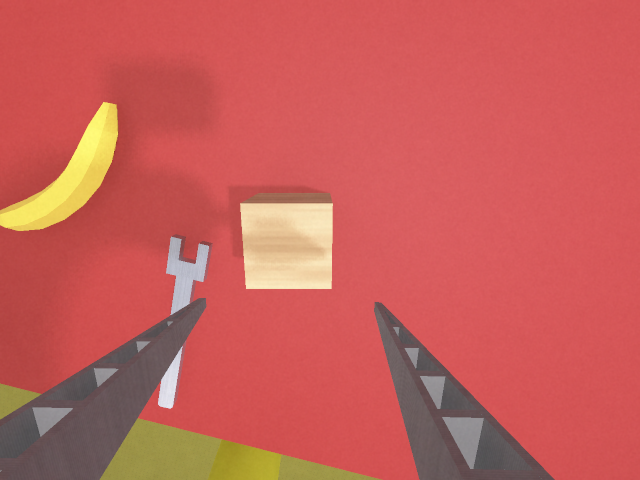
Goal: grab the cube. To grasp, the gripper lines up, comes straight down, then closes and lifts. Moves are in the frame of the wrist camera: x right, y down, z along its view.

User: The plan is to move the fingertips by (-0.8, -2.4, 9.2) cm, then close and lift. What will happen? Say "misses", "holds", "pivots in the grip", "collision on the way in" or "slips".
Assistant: holds
